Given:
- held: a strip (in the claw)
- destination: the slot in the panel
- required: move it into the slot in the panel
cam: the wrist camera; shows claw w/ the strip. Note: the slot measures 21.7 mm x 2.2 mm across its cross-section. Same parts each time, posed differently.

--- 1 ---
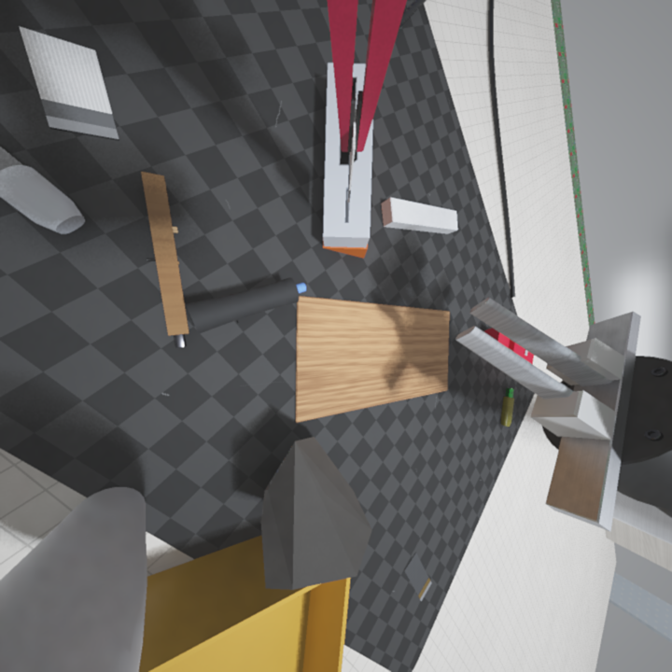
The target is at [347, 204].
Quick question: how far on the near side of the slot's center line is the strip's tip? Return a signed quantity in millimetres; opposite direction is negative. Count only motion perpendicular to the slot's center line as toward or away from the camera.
0.0
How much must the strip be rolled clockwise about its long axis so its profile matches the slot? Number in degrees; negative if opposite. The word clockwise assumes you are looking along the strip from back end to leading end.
0.0
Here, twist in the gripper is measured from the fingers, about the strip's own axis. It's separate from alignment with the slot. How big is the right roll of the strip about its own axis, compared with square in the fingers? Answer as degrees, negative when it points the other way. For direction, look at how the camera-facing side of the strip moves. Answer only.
0.0
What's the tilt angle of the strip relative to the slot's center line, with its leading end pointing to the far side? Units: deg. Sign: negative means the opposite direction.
0.0

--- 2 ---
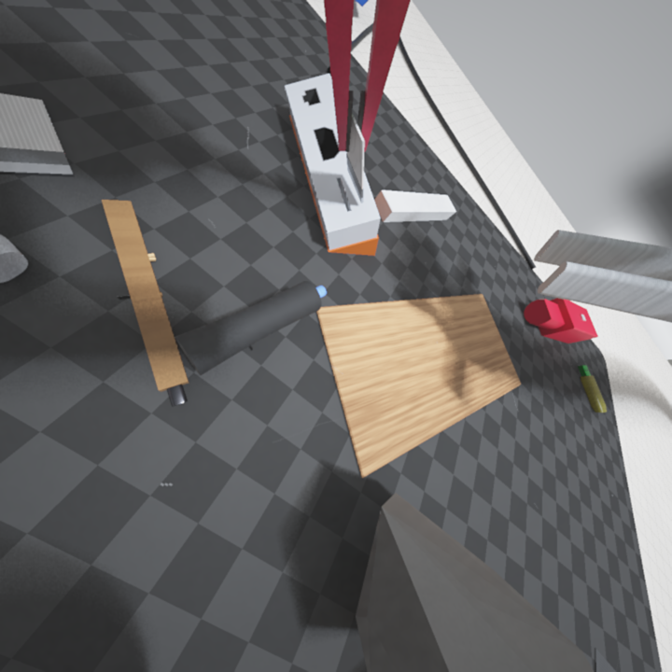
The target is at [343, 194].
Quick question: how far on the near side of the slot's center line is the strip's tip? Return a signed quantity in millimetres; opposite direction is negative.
-1.6
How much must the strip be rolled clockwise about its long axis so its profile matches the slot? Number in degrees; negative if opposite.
5.1
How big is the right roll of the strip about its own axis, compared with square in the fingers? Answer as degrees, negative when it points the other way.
22.0
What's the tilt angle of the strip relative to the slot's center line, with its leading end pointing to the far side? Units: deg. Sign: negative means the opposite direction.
6.5

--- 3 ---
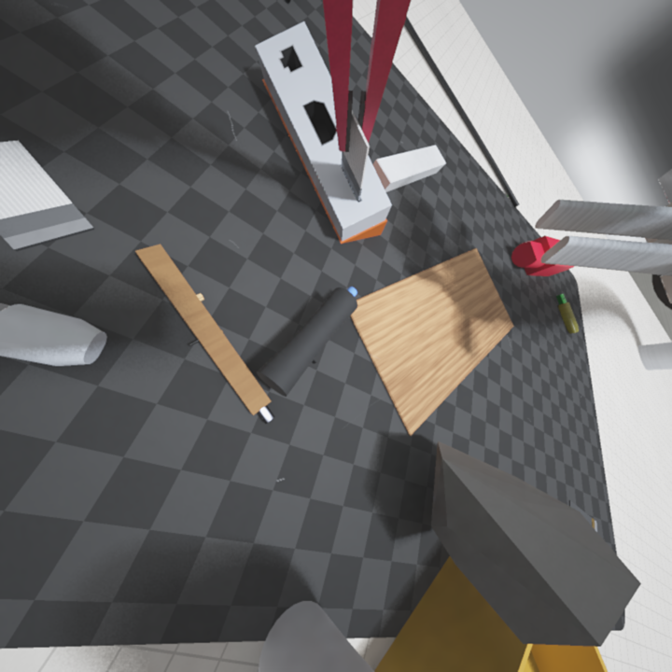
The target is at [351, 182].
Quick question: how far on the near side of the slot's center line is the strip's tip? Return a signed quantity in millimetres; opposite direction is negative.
0.1
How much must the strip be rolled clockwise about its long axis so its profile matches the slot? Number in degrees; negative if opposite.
0.0
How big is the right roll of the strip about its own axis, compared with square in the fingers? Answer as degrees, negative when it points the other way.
27.4
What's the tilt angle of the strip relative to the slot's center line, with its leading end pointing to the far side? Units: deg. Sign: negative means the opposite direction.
0.1

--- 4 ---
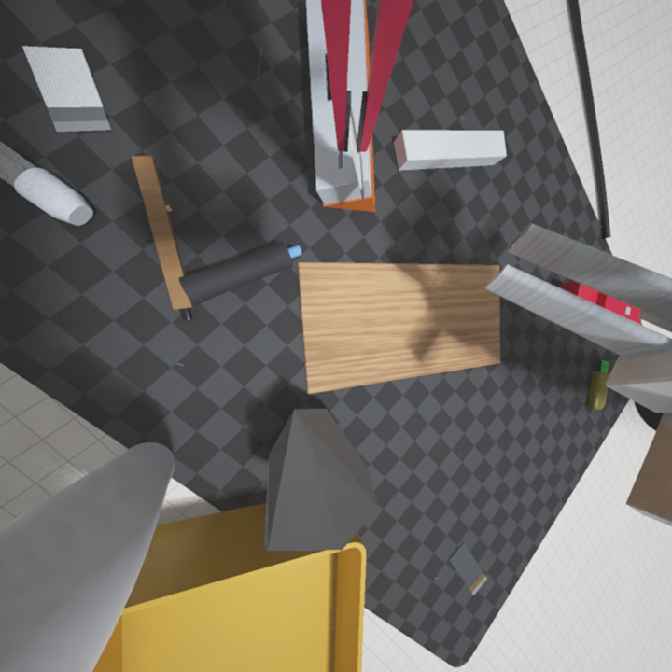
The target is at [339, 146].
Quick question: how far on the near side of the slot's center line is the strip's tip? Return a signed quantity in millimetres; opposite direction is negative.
22.6
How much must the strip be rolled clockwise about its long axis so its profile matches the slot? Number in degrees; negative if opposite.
1.7
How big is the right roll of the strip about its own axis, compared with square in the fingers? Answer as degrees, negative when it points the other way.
5.6
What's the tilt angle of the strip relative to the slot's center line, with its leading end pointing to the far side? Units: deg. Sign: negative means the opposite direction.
-2.8

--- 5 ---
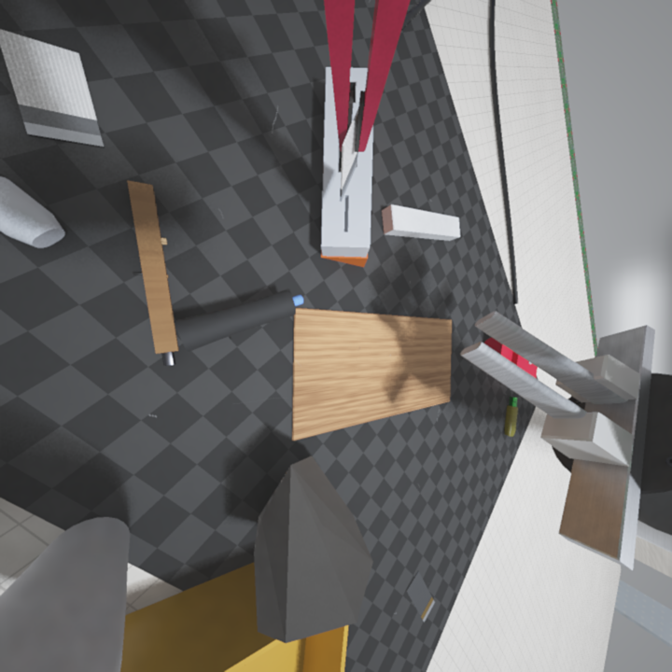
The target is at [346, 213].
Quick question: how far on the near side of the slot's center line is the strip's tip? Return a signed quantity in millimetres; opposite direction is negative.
-7.9
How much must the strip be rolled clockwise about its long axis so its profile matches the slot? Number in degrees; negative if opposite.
-21.1
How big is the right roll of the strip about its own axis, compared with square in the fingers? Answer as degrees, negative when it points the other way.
-21.1
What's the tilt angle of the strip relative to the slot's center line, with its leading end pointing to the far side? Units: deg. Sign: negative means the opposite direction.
-0.4

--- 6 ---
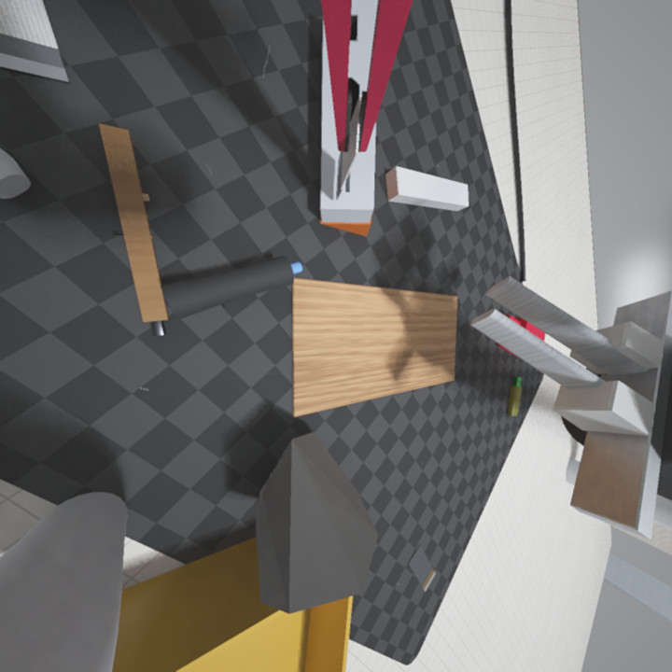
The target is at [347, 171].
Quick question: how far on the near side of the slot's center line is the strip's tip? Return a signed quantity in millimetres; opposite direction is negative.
6.6
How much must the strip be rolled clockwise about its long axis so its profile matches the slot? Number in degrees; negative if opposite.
-2.4
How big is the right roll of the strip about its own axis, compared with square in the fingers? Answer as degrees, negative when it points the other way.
-2.0
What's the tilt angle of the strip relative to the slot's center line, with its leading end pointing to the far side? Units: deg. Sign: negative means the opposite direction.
0.8

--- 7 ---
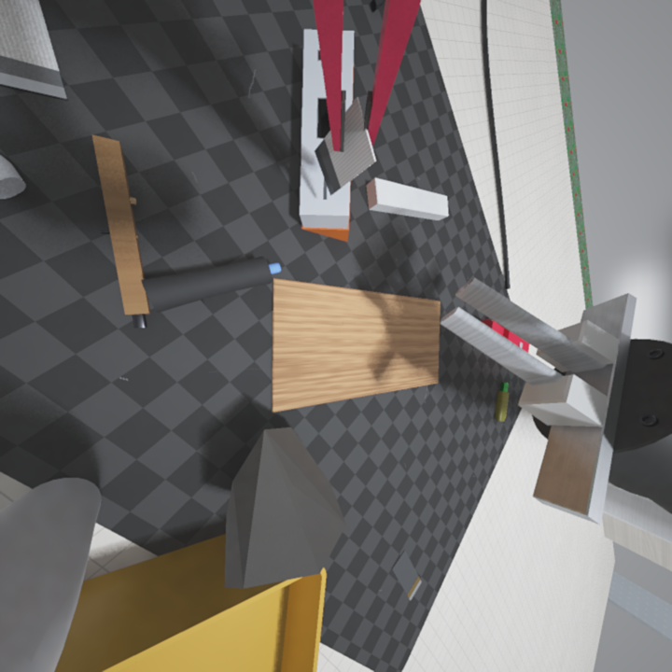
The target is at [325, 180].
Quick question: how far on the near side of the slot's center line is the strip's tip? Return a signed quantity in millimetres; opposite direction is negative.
7.0
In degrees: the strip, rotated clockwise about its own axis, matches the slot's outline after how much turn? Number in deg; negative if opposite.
30.6
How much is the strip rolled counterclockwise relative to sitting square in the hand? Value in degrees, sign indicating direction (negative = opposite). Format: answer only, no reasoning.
28.7
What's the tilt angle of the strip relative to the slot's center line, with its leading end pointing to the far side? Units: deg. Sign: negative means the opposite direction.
9.9
